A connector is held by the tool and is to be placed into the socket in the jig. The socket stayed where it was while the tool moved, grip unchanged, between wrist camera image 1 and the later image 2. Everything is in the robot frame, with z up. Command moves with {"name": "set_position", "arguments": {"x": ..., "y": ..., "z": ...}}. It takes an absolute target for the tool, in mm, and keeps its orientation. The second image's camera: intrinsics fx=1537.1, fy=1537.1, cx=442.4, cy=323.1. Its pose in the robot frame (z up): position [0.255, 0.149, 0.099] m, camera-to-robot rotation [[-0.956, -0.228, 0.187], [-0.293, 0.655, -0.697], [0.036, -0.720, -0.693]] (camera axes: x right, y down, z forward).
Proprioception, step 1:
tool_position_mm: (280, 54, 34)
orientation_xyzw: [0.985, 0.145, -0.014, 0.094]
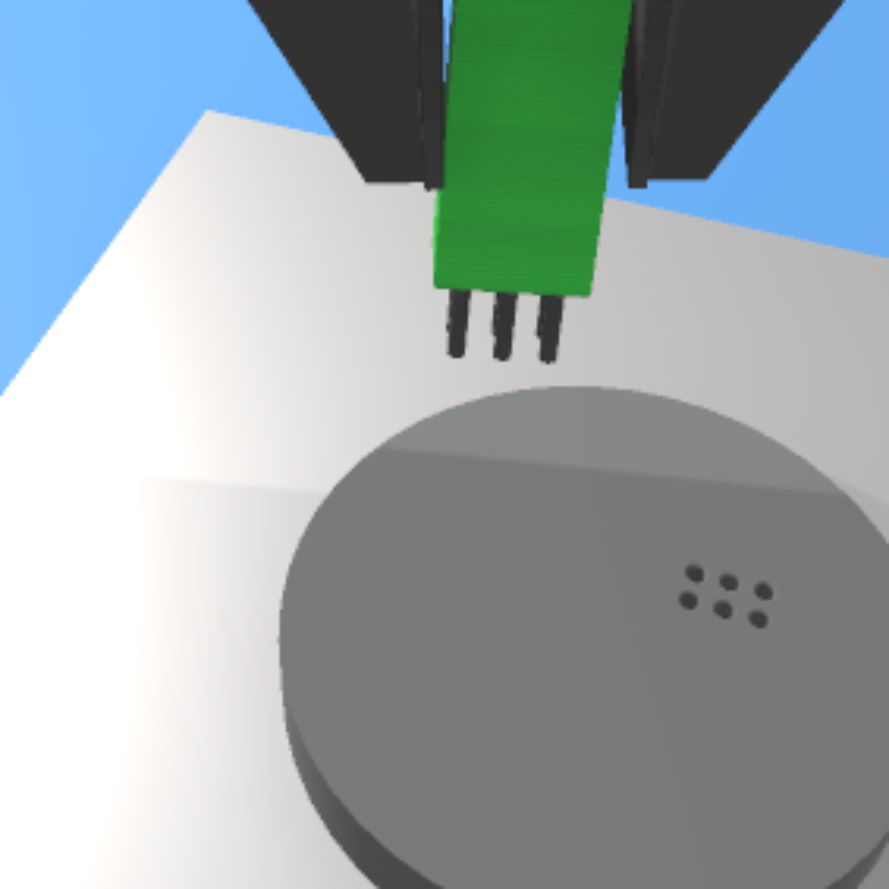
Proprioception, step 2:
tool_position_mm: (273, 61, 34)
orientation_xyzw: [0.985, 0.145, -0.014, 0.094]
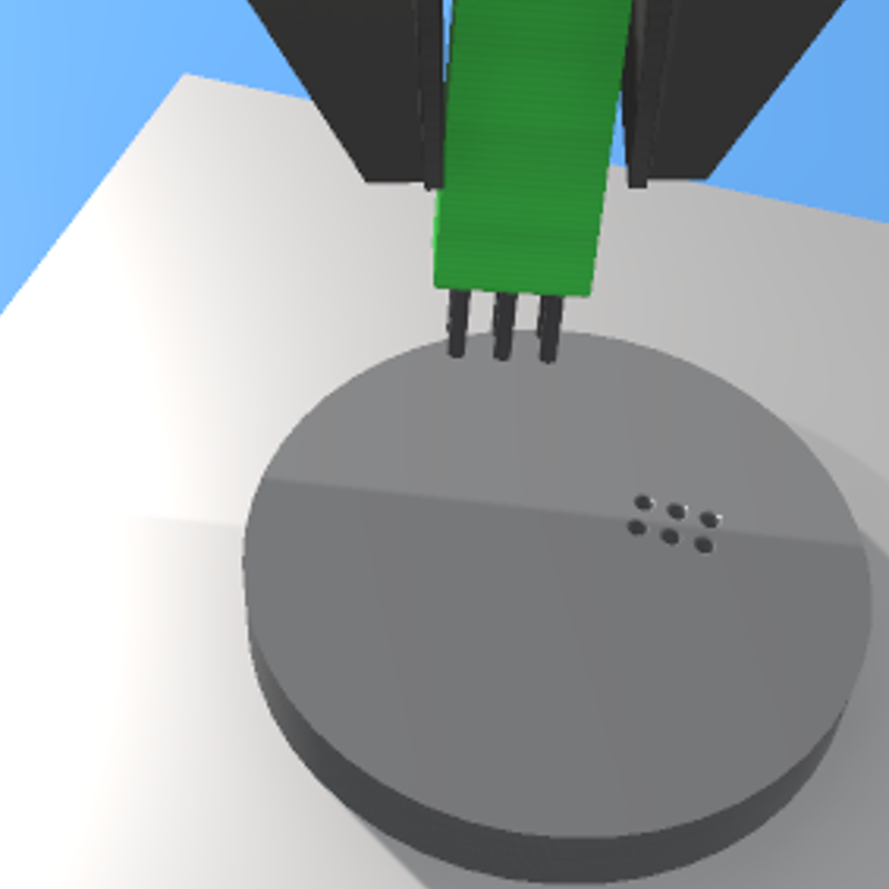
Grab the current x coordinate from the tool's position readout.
273 mm

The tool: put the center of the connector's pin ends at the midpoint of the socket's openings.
{"name": "set_position", "arguments": {"x": 258, "y": 39, "z": -8}}

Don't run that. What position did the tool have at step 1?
(280, 54, 34)

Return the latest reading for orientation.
[0.985, 0.145, -0.014, 0.094]
